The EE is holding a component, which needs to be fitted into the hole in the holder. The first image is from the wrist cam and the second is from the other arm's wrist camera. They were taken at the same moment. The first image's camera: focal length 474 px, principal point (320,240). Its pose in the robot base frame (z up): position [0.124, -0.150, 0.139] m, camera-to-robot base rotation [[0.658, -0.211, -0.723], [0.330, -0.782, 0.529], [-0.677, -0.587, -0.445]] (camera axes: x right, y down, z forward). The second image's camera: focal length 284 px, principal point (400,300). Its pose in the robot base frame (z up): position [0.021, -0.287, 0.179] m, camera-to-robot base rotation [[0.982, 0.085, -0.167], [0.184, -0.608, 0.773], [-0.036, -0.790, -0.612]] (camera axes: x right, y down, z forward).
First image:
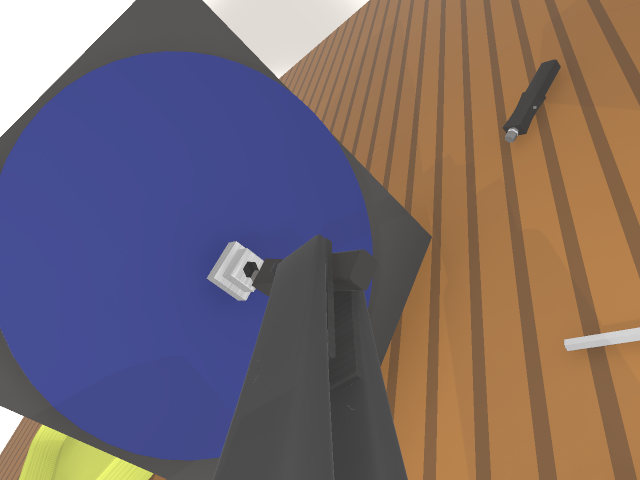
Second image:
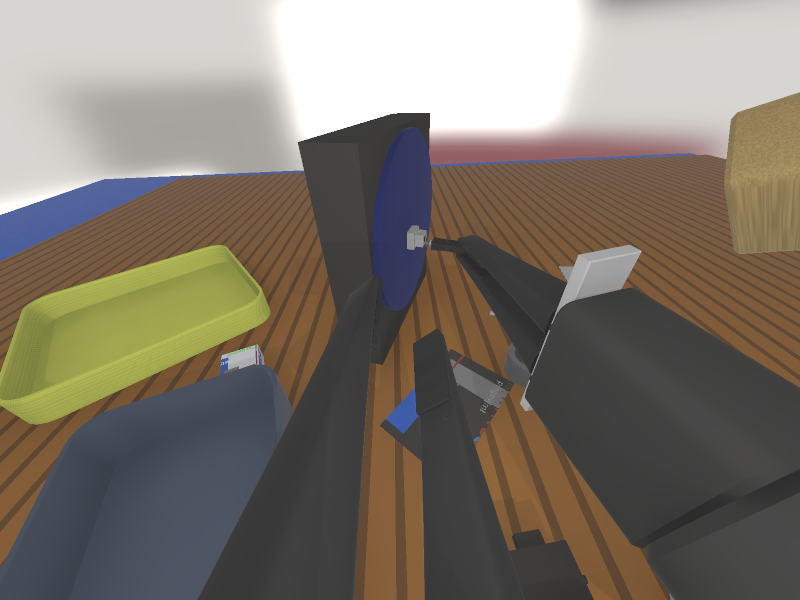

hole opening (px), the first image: (251,269)
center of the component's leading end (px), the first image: (257,277)
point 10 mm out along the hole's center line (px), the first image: (267,268)
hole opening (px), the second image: (424,238)
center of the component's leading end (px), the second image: (425,242)
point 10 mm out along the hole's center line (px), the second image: (437,240)
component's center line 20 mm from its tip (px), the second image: (451,245)
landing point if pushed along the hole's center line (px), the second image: (424,242)
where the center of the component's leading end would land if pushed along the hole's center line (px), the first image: (255,277)

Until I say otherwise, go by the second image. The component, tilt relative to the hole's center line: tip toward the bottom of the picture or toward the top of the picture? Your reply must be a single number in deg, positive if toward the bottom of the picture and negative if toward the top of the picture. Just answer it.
0

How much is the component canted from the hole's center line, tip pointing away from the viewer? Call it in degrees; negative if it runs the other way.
0
